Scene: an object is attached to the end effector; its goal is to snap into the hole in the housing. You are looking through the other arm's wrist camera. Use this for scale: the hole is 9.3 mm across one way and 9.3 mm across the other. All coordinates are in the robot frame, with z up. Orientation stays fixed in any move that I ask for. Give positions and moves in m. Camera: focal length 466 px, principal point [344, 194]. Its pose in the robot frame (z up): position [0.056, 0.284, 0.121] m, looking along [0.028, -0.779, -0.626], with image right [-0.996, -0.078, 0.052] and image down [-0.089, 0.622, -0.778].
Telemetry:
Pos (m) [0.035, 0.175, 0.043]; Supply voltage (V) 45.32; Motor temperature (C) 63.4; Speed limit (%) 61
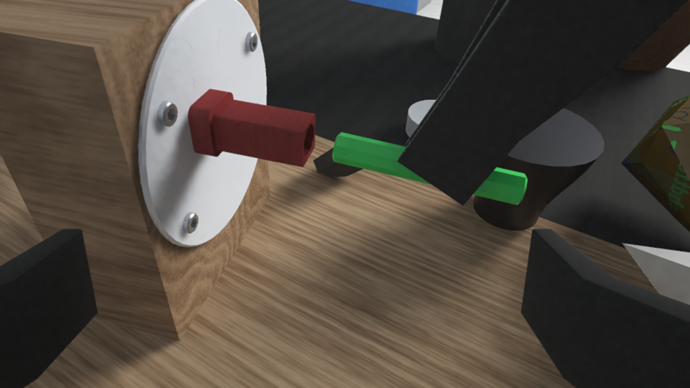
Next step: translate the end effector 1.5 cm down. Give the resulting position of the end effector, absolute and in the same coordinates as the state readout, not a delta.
[0.035, 0.175, 0.028]
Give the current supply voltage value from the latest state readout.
45.32 V
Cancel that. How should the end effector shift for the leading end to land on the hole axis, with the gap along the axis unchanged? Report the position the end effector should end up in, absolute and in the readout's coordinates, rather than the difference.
[0.035, 0.175, 0.043]
